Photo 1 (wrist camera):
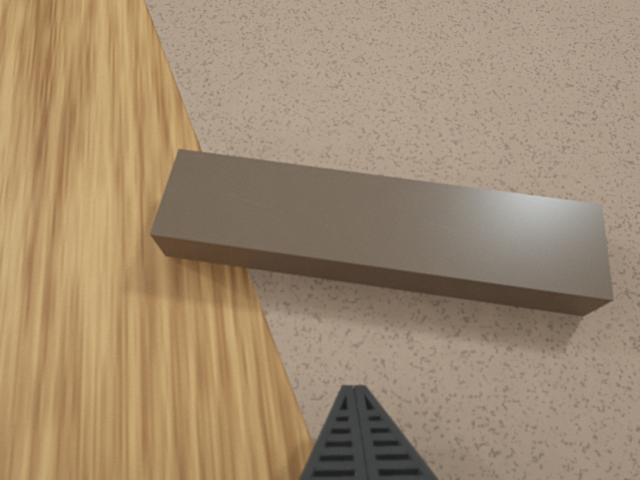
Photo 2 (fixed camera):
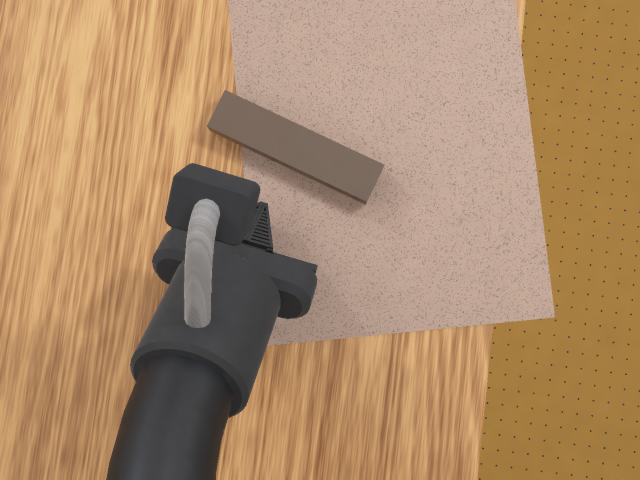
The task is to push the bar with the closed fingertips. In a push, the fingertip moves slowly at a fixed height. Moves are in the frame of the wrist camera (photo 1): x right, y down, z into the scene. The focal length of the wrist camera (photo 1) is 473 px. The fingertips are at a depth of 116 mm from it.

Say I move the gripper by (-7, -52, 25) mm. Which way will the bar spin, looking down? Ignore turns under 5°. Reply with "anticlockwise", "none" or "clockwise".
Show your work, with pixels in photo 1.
The push goes from (352, 407) to (324, 202).
In photo 1, it goes mostly up.
The center of mass is at (377, 231). Projected to the push's height, it's at (378, 227).
The push's line passes left of the center of mass.
Pushing up, left of the center of mass, turns it clockwise.
Answer: clockwise

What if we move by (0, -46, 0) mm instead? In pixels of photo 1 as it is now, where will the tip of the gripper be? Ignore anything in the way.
(352, 221)
